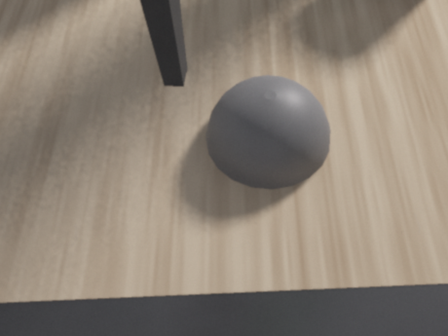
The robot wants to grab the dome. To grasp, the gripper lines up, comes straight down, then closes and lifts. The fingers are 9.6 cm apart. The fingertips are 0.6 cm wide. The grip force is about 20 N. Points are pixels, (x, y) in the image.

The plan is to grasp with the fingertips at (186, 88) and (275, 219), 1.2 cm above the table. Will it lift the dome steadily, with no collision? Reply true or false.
false
